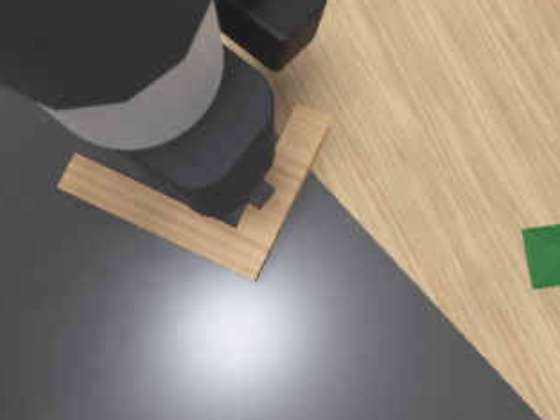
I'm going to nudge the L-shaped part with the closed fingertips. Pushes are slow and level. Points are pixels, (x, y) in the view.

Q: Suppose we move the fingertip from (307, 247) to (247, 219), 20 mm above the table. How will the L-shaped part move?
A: It slides along with almost no turn.
